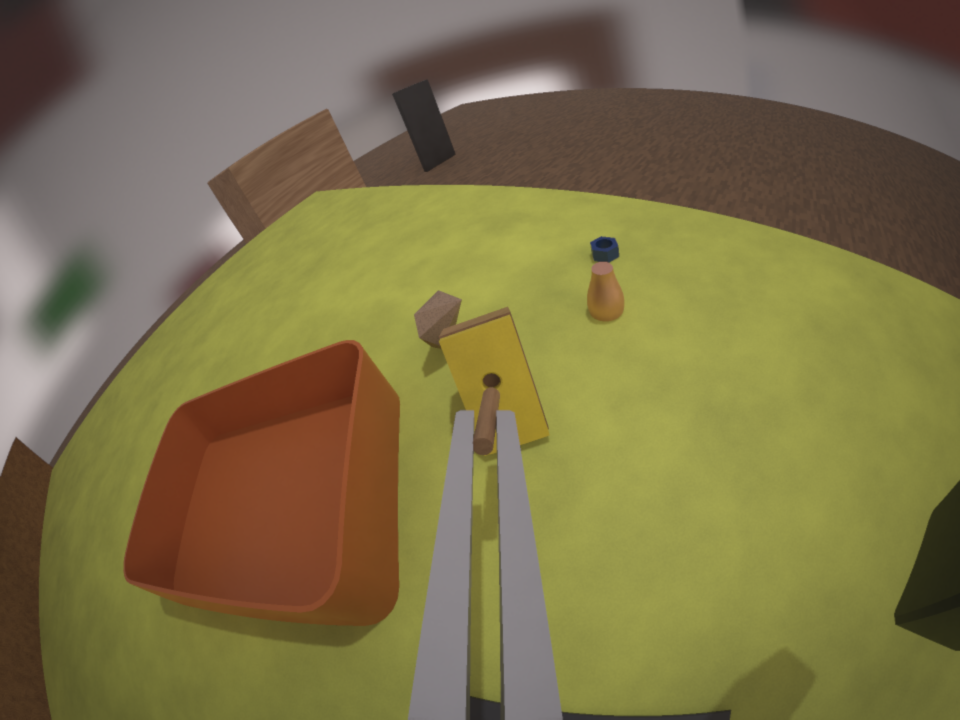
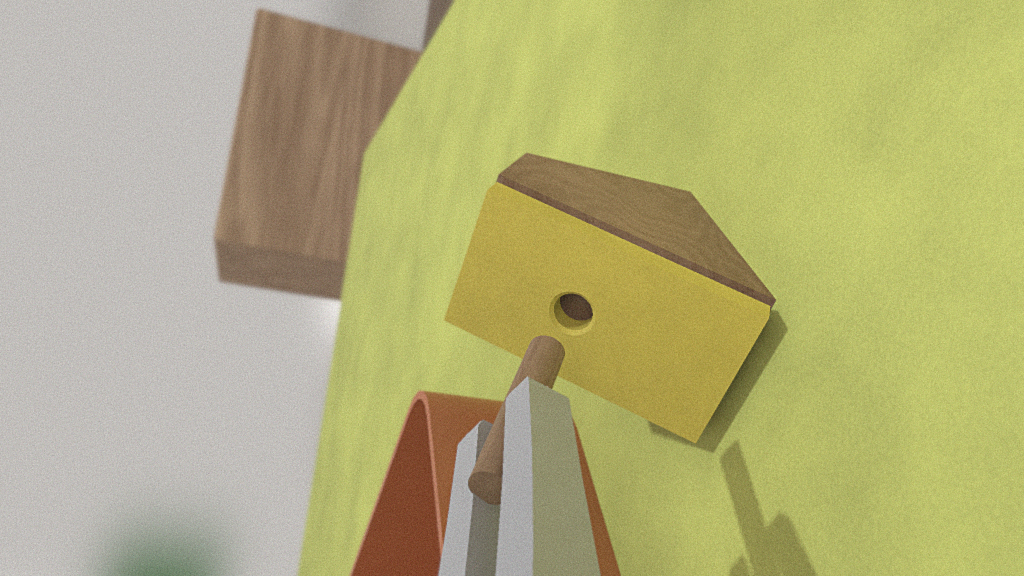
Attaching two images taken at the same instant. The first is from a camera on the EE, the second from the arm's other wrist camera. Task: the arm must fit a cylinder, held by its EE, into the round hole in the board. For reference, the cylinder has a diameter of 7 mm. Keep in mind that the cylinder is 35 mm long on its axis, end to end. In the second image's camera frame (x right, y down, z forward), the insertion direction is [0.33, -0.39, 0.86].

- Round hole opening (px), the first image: (491, 382)
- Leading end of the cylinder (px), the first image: (491, 395)
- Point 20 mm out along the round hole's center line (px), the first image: (492, 399)
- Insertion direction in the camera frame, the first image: [0.00, -0.26, 0.97]
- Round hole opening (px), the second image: (572, 313)
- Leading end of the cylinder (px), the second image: (546, 350)
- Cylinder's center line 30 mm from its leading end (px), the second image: (499, 464)
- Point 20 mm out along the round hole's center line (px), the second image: (543, 359)
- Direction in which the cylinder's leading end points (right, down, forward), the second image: [0.28, -0.53, 0.80]
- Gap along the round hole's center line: 16.6 mm
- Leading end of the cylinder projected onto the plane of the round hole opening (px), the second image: (570, 313)
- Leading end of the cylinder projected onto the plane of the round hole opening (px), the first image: (490, 382)
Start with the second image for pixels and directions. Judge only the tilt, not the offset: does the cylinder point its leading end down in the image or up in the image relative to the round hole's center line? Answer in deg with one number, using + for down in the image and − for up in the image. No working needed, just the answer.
-9
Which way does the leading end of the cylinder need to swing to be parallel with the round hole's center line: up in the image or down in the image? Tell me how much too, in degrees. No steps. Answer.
Down, 9°
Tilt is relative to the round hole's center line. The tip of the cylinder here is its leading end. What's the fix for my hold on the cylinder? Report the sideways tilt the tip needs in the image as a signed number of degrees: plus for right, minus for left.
2°
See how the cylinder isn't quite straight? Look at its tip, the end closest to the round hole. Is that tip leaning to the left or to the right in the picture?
Left
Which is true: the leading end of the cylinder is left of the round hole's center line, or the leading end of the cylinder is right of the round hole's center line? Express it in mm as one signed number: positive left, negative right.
0.4
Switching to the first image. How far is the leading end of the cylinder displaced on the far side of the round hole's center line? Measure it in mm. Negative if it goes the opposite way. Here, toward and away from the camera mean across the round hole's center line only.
-0.3
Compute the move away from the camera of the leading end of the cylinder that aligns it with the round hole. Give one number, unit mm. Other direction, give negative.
0.3
